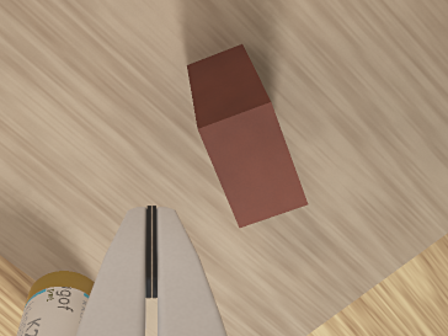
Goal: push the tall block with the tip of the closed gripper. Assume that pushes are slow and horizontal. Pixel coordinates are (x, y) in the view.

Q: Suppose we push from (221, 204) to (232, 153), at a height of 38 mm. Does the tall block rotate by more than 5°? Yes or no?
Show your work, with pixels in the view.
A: In the view, it goes mostly up.
The center of mass is at (241, 127).
The push's line passes through the center of mass.
Pushing up, through the center of mass, slides it with almost no turn.
Answer: No
